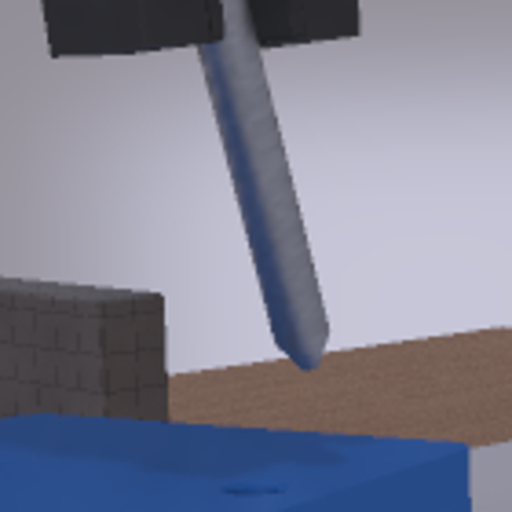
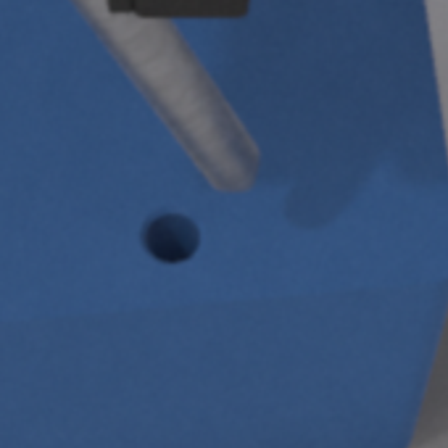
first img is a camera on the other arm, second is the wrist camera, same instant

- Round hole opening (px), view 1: [254, 488]
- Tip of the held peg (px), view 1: [309, 365]
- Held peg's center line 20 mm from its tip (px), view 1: [266, 196]
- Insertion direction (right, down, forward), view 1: [0.03, 0.99, 0.13]
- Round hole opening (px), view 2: [172, 235]
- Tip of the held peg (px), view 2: [245, 182]
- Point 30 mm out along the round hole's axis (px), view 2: [157, 55]
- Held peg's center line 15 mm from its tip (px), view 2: [188, 102]
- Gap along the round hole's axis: 11.9 mm
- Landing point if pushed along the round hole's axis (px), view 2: [245, 244]
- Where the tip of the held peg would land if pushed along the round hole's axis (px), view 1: [313, 476]

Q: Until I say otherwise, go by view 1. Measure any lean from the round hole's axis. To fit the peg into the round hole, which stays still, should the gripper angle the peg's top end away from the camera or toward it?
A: Angle the top end 19 degrees away from the camera.

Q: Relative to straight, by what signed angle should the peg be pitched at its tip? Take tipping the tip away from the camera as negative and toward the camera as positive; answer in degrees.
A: +19°

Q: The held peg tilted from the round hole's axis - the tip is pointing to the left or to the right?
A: Right

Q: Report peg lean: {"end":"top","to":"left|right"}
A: {"end":"top","to":"left"}

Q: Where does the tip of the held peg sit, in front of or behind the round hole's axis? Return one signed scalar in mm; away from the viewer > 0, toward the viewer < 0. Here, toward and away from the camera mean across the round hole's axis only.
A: 5.7

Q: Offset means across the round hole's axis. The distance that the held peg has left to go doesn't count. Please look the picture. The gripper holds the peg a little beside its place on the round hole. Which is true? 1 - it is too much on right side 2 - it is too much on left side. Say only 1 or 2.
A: 1

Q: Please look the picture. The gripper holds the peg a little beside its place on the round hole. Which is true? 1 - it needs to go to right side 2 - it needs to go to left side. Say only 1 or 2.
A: 2
